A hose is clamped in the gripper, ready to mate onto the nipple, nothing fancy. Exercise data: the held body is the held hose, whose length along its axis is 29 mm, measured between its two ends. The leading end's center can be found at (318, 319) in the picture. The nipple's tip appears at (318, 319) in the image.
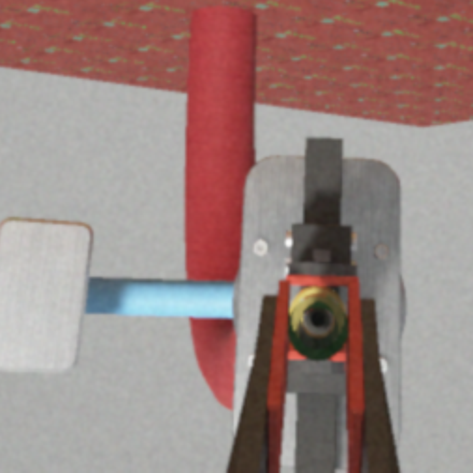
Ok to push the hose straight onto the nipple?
Yes. It's lined up and straight, so slide it straight on.
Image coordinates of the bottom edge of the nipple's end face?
(318, 332)
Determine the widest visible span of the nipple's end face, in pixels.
25
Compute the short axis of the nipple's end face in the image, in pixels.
24
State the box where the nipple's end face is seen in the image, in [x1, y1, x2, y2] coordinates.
[306, 307, 330, 332]
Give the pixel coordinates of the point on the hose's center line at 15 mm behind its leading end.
(318, 323)
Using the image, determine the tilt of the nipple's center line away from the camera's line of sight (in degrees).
3
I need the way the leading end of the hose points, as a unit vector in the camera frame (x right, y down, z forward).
[0.02, 0.28, 0.96]
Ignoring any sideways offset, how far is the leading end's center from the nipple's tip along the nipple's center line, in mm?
Unclear from nearly end-on: about 0 to 13 mm. A look from the side would help.
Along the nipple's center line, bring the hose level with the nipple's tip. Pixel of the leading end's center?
(318, 318)
